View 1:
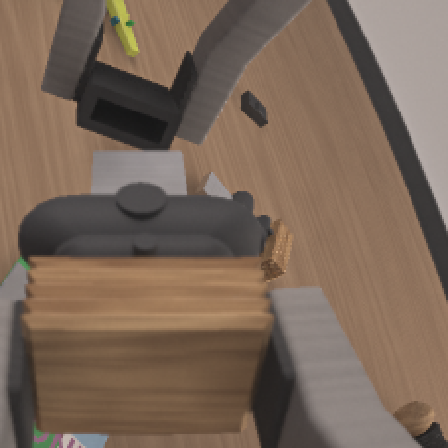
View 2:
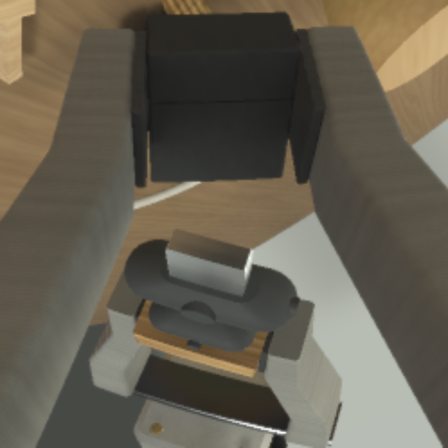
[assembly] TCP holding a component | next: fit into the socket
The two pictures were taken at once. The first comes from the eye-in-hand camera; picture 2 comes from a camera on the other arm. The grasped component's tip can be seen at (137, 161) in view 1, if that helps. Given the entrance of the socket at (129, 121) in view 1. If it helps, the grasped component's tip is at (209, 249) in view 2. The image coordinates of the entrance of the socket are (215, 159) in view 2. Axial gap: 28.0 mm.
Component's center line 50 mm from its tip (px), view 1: (144, 355)
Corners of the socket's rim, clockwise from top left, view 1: (98, 97), (168, 123), (159, 144), (89, 119)
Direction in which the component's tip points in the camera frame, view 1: [0.03, -0.60, 0.80]
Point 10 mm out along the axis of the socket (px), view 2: (212, 194)
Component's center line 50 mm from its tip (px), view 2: (210, 314)
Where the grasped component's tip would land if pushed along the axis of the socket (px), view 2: (215, 159)
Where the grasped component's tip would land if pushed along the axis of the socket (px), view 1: (129, 121)
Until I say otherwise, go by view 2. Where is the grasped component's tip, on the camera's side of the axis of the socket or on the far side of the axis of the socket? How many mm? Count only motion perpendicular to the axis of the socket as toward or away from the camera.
0.0 mm
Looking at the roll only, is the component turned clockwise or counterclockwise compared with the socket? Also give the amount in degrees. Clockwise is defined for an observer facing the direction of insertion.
Counterclockwise, 22°
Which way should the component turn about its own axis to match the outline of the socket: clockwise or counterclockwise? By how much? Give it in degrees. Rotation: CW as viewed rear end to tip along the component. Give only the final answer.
Clockwise, 22°
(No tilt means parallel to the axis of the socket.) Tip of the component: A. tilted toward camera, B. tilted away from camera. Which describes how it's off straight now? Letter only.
A
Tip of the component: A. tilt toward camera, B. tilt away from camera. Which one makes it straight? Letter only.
B
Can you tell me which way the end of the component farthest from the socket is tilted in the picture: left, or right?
Right
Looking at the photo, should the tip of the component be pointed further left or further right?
It should be pointed further right.
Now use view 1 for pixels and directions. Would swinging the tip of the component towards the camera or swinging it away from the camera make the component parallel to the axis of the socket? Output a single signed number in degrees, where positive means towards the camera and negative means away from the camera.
-14
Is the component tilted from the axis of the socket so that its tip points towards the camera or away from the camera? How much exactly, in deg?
Towards, 14°
